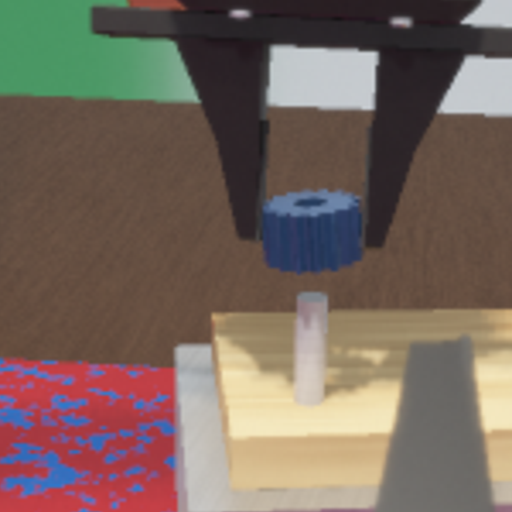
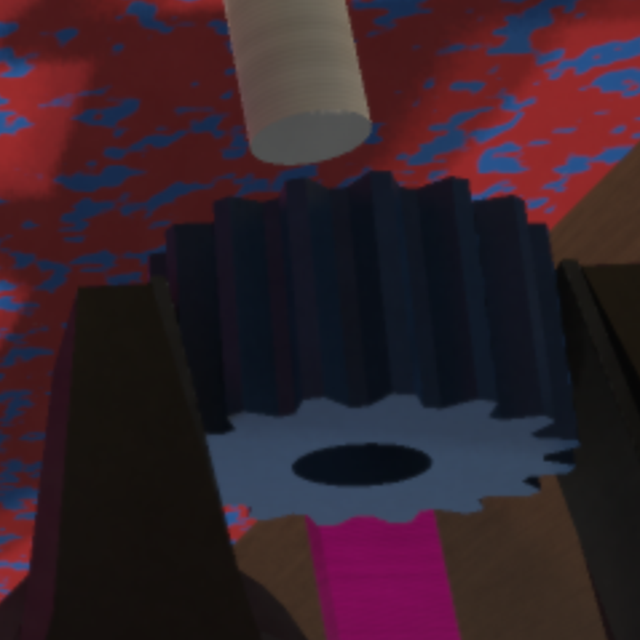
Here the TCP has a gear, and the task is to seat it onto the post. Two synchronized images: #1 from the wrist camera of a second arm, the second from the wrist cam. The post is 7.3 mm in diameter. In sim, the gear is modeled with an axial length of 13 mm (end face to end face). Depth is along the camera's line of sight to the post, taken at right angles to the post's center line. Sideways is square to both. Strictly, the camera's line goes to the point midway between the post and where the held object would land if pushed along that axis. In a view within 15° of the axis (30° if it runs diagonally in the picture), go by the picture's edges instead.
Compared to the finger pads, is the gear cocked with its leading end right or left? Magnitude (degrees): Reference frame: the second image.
6 degrees right
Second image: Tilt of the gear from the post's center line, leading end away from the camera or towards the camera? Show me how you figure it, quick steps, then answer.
If it were straight, the gear would be seen about 67° from end-on
It's seen about 65° from end-on
Its back end leans 67 - 65 = 2° towards the camera, so its leading end points away from the camera
Answer: Away
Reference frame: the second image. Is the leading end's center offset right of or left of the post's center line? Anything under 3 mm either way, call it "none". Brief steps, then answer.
Leading end at (341, 258), post at (310, 137)
Gap along the axis ≈ 8.9 mm
Pushed straight on, it lands at (316, 128)
Its miss has a component of 7.5 px right
Scale that way ≈ 17.04 px/mm
Offset = 7.5 / 17.04 = 0.4 mm
Answer: none
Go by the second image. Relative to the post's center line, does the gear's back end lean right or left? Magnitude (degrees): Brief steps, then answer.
Leading end at (341, 258)
10 mm back along its center line: (356, 413)
If it were straight, that would be at (372, 414)
The difference has a component of 15.7 px left
At about 18.33 px/mm, that's 15.7 / 18.33 = 0.9 mm
Its back end leans asin(0.9 / 10) = 5° that way, so its leading end points right
Answer: 5 degrees left
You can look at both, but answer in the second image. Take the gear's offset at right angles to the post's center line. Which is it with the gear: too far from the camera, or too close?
Too close to the camera, 1.1 mm.
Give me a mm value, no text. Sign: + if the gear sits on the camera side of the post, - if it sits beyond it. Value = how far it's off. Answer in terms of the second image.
1.1
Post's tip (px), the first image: (312, 297)
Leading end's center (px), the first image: (313, 258)
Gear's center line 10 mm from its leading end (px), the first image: (311, 216)
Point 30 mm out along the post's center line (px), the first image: (316, 169)
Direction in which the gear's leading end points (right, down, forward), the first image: [0.07, 0.94, 0.34]
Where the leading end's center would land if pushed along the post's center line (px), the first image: (312, 295)
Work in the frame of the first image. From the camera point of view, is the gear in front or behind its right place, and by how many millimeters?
Behind, 1.2 mm
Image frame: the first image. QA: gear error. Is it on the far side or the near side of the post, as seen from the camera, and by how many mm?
Far side, 1.2 mm
